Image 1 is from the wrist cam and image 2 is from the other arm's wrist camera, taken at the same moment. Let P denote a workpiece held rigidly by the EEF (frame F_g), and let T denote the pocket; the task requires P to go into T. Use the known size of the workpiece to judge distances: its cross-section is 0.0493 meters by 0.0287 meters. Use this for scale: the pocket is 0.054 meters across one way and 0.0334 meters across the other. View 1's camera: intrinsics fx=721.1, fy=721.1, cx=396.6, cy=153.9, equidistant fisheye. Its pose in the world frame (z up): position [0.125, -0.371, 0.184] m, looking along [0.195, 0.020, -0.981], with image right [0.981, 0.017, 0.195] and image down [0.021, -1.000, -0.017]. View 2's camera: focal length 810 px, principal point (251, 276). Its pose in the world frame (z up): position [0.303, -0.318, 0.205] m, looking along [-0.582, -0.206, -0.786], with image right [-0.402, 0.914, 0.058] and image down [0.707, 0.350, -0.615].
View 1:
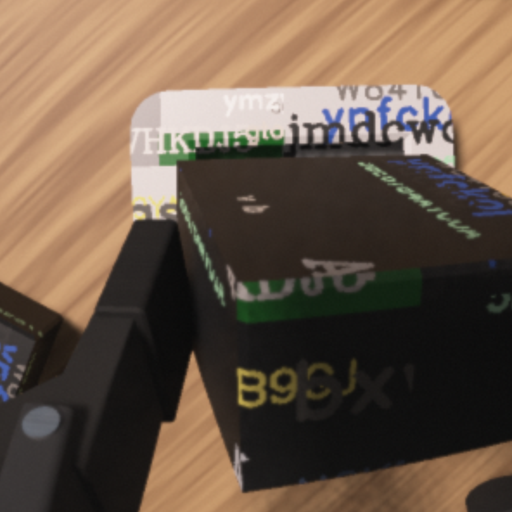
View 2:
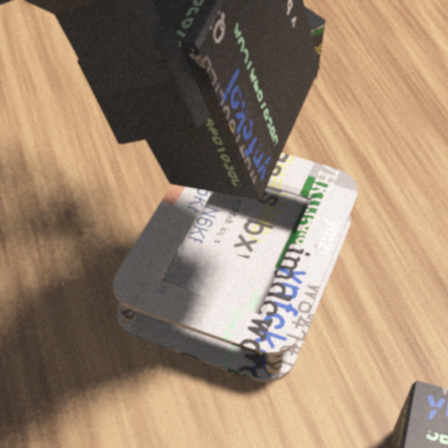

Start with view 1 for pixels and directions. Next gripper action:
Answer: Tilt the workpiece's rear end 13 deg left and 14 deg up in the image, pivoting on its leading end. Turn it 2 deg counterclockwise, as seen from its rear end. Move the workpiece 2.8 mm right. Then slide it straight in.
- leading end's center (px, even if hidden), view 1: (304, 228)
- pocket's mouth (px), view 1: (303, 208)
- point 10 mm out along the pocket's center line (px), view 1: (306, 211)
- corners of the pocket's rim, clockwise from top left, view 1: (195, 146), (404, 140), (409, 267), (201, 278)
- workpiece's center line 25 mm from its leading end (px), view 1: (348, 277)
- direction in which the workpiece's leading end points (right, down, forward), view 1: [-0.40, -0.23, 0.89]
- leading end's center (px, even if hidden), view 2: (247, 126)
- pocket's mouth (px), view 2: (239, 235)
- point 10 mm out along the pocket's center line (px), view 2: (241, 215)
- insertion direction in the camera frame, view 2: [-0.06, 0.61, 0.79]
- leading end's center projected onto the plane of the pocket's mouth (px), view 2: (240, 229)
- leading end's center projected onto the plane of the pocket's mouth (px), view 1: (292, 213)

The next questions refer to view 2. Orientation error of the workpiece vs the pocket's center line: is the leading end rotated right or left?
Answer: right

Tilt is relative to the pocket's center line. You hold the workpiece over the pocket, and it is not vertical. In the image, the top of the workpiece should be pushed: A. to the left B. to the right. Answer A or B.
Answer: B

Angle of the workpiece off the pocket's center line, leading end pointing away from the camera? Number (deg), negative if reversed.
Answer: 7
